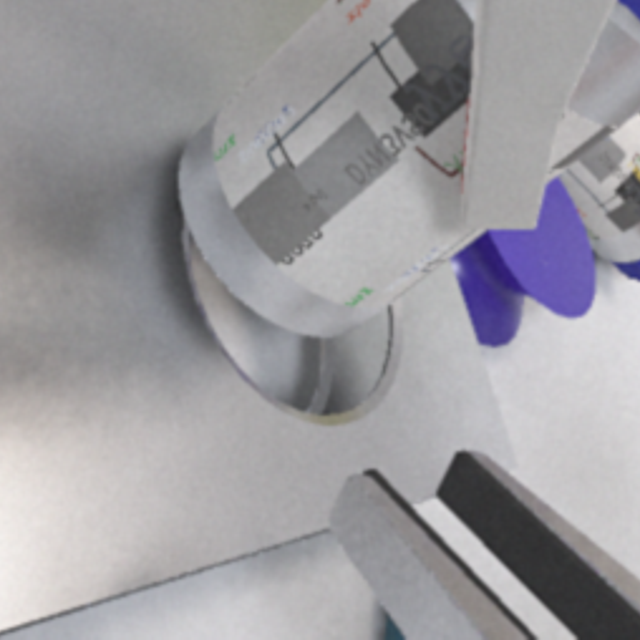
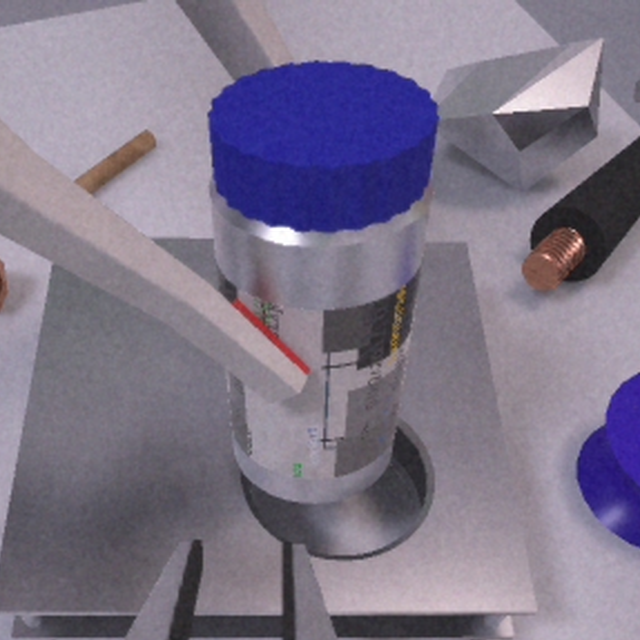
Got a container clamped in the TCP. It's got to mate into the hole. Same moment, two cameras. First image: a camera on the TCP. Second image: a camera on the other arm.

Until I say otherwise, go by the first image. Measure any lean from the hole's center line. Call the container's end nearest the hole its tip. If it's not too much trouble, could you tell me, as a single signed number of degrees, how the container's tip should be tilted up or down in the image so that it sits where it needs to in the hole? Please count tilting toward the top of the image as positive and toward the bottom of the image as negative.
+9°
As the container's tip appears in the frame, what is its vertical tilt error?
Tip tilted down
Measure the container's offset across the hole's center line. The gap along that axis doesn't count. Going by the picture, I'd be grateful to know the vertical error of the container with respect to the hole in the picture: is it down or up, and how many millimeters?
Up, 8.9 mm
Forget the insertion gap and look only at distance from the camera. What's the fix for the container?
Move it away from the camera.
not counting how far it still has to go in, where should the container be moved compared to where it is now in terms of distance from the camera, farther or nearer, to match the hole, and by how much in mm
farther, 4.5 mm
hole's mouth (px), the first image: (302, 270)
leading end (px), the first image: (279, 227)
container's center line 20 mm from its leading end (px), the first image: (350, 164)
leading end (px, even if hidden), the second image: (312, 446)
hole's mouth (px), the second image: (337, 473)
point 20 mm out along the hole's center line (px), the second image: (346, 431)
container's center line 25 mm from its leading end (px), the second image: (314, 379)
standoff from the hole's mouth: 3.4 mm
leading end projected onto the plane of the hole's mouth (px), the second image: (311, 453)
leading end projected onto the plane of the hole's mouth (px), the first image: (266, 234)
